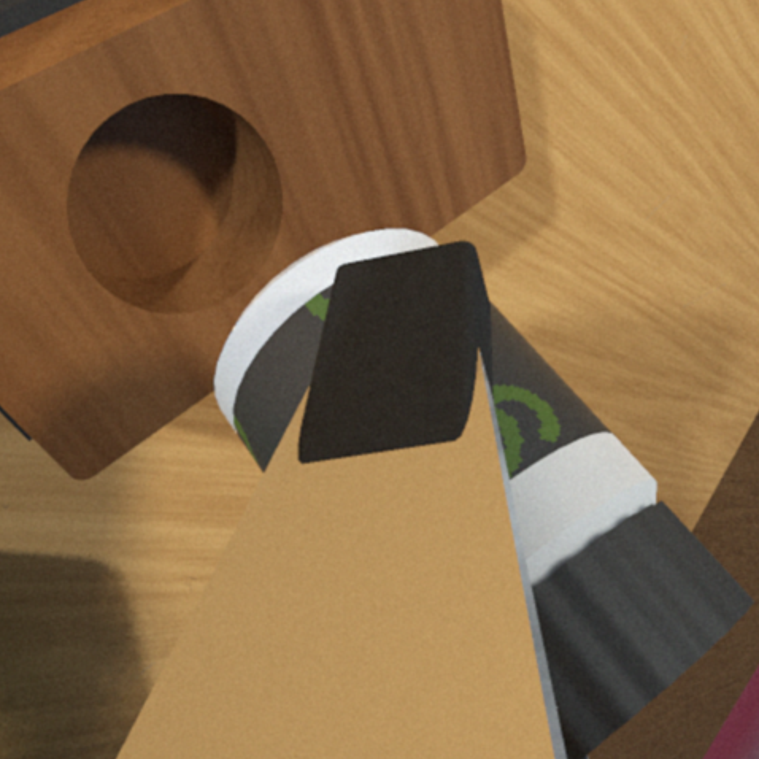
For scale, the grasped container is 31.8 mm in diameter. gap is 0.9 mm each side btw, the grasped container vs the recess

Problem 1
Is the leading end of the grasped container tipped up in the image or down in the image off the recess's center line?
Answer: Up
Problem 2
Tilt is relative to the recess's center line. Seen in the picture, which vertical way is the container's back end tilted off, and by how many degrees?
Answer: Down, 21°
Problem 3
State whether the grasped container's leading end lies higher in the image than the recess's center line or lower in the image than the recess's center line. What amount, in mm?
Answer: Lower, 2 mm
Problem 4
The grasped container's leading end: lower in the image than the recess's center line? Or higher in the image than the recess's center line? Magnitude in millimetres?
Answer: Lower, 2 mm
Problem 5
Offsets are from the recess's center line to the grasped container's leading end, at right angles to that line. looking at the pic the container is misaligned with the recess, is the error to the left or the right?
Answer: to the left
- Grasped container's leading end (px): (332, 327)
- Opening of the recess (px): (185, 210)
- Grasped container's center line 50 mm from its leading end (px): (612, 681)
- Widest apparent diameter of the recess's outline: 221 px
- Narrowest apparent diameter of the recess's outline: 214 px
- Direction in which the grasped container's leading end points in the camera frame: [-0.60, -0.72, 0.35]
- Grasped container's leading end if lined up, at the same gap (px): (343, 309)
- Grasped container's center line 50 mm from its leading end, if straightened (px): (688, 562)
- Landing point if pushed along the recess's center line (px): (177, 224)
